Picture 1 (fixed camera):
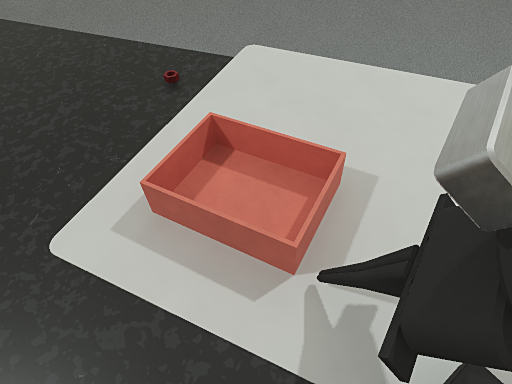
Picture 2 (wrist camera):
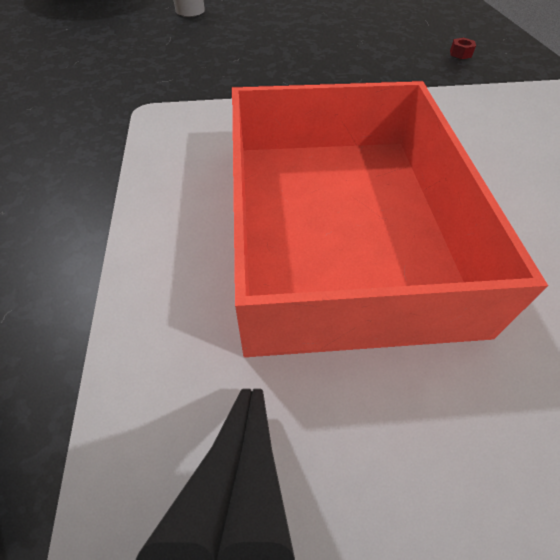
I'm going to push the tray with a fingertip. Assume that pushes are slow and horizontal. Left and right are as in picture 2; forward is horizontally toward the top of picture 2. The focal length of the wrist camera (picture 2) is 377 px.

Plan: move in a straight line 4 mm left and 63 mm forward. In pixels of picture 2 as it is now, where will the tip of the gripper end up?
(249, 270)

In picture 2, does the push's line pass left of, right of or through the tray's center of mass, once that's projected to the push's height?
Left of it

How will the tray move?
It slides, and turns clockwise by about 15° (seen from above).
